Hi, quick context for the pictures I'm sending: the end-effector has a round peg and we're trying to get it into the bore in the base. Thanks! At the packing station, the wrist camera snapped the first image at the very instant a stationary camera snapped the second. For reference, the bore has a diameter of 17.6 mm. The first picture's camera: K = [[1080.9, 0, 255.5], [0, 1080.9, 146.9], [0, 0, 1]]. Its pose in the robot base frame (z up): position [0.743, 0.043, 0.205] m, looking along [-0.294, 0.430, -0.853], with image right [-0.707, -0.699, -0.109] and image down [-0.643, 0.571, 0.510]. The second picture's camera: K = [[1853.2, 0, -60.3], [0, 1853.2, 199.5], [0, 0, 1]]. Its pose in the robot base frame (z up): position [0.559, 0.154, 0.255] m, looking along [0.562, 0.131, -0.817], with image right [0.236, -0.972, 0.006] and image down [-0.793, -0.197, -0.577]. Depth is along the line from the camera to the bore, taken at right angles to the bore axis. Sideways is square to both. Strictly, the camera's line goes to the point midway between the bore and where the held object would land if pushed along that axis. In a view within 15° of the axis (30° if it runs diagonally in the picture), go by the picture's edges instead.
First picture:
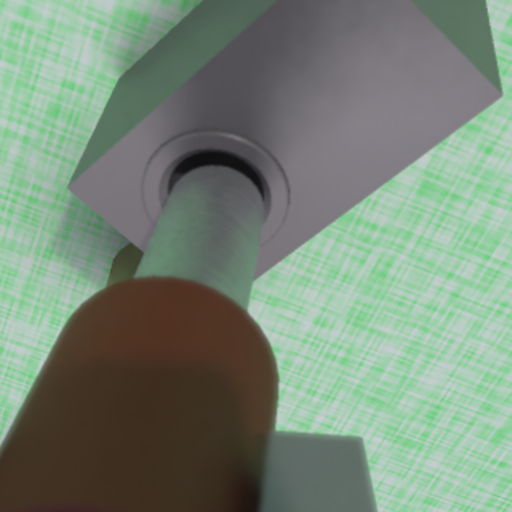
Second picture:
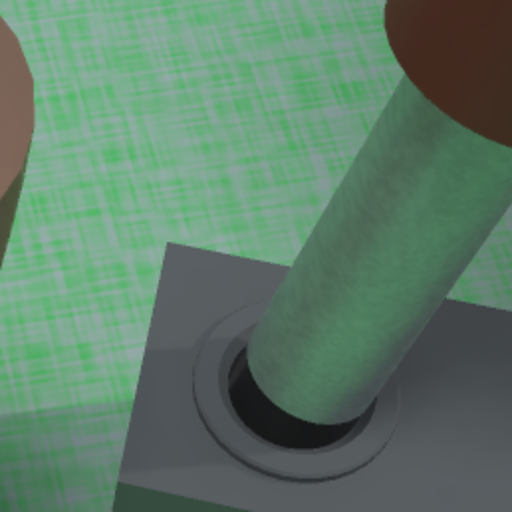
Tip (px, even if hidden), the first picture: (216,210)
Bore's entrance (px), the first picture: (214,197)
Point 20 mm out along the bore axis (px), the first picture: (197,265)
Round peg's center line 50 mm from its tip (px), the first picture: (174,348)
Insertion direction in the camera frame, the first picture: [0.11, -0.51, 0.85]
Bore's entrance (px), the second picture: (297,383)
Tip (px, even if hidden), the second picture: (309,370)
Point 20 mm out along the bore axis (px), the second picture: (324,301)
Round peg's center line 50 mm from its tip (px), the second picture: (478,107)
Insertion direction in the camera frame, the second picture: [-0.01, 0.58, 0.82]
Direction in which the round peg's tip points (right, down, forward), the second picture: [-0.22, 0.63, 0.74]
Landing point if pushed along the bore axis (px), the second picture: (303,388)
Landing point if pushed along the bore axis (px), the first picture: (219,196)
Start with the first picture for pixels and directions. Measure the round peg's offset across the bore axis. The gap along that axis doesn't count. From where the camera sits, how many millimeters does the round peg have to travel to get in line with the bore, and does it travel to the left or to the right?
0.8 mm, to the left
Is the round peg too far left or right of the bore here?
right
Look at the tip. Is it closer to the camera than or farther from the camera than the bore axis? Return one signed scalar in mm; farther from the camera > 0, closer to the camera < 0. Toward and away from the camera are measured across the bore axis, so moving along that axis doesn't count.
-0.5
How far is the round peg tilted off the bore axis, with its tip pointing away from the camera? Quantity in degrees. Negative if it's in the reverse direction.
13.1
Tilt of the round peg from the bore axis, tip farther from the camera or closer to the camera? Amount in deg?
Farther, 13.1°
